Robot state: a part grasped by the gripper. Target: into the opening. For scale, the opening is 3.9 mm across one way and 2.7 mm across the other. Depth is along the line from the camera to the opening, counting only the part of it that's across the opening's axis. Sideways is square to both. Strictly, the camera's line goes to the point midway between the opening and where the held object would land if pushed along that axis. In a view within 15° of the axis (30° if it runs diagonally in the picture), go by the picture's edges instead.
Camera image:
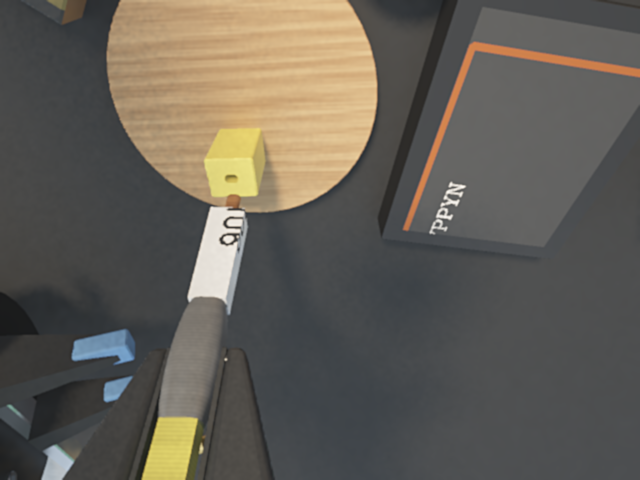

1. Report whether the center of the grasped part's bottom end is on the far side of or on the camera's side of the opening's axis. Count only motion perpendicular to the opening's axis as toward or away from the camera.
far side

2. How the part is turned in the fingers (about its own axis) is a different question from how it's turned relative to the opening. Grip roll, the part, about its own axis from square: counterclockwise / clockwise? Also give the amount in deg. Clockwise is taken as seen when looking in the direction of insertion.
4° clockwise

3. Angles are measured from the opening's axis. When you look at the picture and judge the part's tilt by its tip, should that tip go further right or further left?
The tip should go further right.

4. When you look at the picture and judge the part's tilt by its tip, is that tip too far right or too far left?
The tip is too far left.

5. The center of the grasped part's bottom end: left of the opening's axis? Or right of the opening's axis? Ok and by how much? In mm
2.2 mm right

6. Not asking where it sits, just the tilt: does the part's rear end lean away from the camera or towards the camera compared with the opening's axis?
away

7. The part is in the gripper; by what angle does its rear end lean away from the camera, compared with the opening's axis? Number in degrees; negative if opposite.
+7

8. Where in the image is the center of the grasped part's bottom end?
(234, 197)

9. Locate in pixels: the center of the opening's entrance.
(231, 178)

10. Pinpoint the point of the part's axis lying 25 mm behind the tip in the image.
(217, 270)

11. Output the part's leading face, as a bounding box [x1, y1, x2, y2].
[227, 193, 241, 200]

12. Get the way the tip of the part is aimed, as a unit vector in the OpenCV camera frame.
[0.01, -0.72, 0.69]

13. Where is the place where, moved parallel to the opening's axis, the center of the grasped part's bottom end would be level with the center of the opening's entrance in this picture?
(236, 190)

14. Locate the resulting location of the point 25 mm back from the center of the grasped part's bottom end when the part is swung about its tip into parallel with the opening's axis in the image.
(214, 259)
